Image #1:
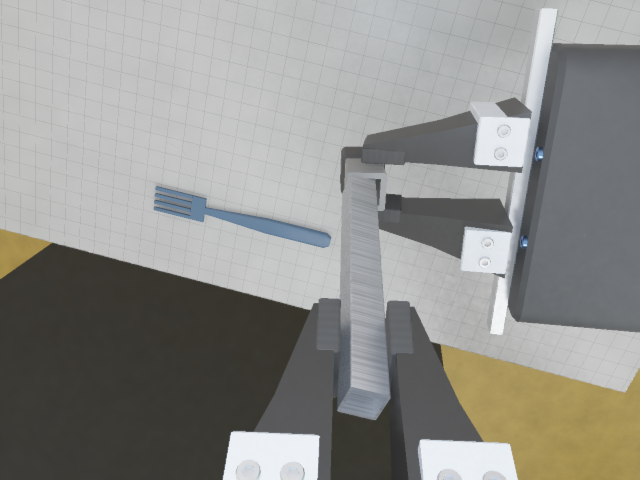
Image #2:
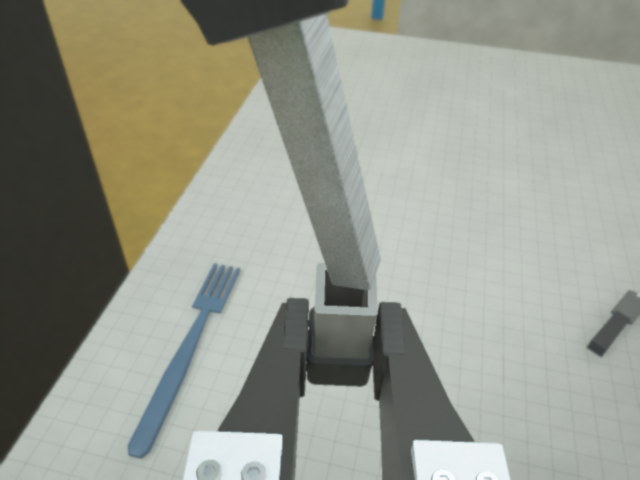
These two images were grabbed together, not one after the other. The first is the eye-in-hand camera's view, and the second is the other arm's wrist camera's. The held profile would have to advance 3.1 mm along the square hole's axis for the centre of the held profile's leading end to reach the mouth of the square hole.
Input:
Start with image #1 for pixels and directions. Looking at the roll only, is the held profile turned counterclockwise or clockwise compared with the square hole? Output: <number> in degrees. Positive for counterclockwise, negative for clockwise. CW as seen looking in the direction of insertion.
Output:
-17.7

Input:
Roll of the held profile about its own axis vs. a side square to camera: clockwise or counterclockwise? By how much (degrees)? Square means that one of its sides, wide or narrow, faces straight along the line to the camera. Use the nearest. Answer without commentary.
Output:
Clockwise, 21.6°

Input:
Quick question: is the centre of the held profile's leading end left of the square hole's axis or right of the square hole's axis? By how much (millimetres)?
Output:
Left, 2 mm

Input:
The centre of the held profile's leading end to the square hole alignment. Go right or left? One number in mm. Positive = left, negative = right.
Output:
-2

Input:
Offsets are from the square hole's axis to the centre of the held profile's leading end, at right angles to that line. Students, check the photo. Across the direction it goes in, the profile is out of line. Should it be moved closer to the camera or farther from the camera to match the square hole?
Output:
Farther

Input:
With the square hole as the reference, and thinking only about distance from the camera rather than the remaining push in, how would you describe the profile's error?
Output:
Closer to the camera than the target

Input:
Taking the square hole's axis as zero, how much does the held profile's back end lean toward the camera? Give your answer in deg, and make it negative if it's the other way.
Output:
-13.9

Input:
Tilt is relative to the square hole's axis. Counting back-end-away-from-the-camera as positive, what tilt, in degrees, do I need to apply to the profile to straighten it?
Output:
-13.9 degrees

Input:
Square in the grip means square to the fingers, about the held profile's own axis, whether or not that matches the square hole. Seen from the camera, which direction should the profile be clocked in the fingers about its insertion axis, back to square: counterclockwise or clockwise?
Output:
counterclockwise

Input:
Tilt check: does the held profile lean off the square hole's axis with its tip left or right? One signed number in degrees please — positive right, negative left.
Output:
+4.6

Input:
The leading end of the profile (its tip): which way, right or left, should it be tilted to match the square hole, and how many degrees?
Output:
Left, 4.6°
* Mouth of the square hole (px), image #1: (366, 192)
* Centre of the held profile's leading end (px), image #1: (358, 188)
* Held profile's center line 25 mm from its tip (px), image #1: (359, 228)
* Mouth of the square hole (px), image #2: (346, 288)
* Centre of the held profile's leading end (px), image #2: (356, 271)
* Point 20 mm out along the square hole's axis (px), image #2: (352, 235)
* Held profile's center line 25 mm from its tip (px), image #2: (336, 198)
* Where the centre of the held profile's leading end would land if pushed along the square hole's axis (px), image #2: (355, 278)
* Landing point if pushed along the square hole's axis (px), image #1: (358, 186)

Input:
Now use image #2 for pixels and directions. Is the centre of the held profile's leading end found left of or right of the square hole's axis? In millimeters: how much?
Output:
Right, 2 mm

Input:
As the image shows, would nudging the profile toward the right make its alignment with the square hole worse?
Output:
Yes

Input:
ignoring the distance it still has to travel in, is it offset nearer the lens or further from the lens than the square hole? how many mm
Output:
further from the lens, 3 mm

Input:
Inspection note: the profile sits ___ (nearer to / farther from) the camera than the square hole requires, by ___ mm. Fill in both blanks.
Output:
Farther from, 3 mm
